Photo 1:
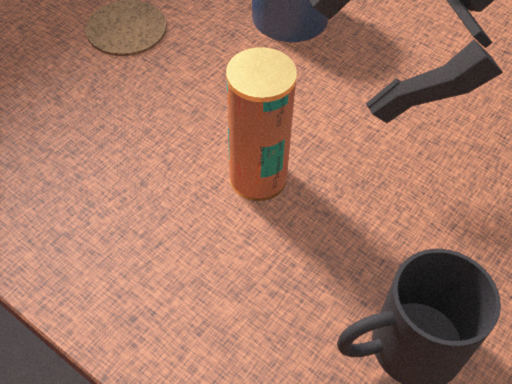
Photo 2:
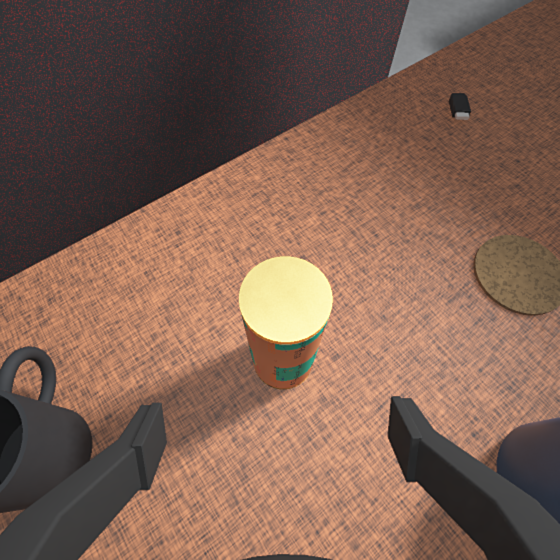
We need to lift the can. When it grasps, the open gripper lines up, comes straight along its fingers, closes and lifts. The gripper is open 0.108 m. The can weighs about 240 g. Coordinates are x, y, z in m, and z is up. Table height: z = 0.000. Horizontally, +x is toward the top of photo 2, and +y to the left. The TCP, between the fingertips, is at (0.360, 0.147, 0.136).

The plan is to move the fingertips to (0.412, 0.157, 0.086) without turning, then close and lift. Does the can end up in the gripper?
Yes

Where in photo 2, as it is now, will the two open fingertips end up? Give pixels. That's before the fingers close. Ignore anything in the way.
(180, 347) and (343, 343)

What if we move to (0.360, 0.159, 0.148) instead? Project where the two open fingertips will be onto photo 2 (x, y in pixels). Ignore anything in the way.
(131, 419) and (370, 413)
